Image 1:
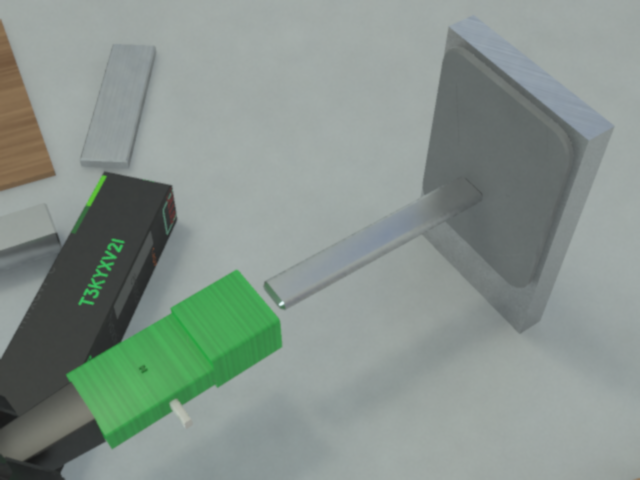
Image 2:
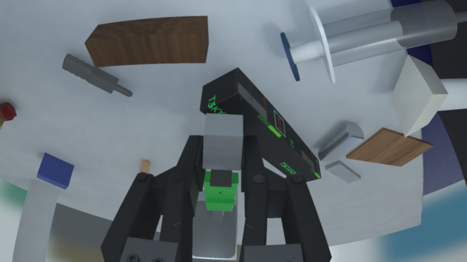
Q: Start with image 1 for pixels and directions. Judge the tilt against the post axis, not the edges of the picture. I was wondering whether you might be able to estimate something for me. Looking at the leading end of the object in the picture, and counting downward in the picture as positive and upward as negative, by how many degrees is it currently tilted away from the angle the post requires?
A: -2°
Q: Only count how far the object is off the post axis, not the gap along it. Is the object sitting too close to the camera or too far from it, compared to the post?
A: Too far
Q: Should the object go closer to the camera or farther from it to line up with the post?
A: Closer
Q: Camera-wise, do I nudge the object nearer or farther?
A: nearer
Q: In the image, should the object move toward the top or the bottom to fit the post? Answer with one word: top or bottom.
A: top
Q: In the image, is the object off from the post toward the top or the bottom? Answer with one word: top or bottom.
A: bottom
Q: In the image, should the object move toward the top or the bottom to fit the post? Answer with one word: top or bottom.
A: top
